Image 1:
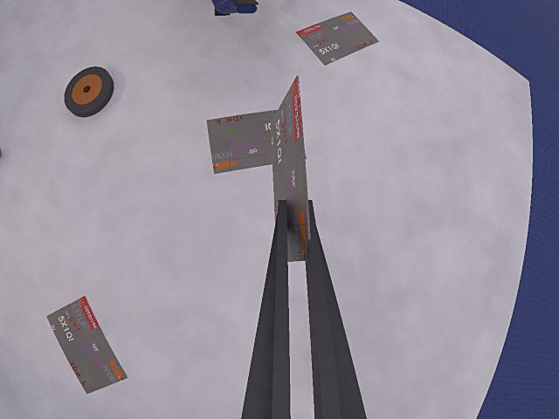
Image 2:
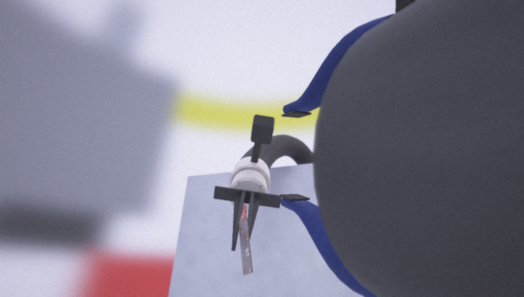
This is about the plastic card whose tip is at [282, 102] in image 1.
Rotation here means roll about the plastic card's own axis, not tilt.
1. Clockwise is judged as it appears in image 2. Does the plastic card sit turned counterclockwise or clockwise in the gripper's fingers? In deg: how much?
15° counterclockwise

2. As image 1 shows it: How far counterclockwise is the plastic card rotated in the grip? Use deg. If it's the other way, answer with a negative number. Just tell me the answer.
-15

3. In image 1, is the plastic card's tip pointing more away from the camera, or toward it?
away
